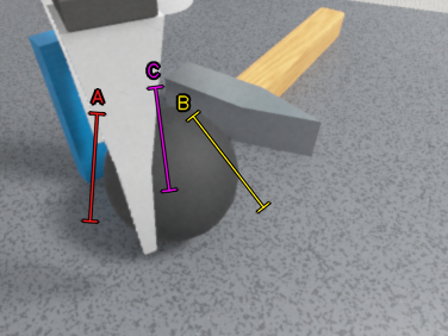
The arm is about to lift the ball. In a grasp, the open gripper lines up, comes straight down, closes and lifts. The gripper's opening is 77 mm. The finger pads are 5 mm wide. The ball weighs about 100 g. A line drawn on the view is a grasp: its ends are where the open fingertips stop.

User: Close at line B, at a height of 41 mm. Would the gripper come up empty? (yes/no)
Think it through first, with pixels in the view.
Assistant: Open fingertips: (193, 116) and (263, 207)
Way in: clear.
The fingers overlap it by 17 mm from their tips.
They only catch its edge, so the first finger pushes it aside.
Answer: yes
